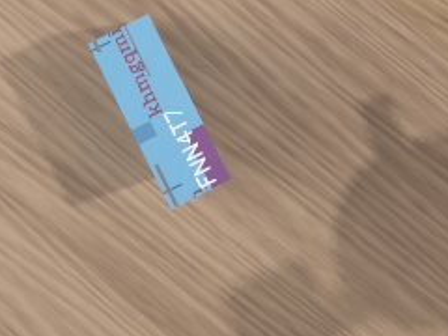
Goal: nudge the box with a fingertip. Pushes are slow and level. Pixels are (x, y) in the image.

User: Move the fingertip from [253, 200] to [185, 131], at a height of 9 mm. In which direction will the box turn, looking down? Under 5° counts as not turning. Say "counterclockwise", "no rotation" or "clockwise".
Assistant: no rotation
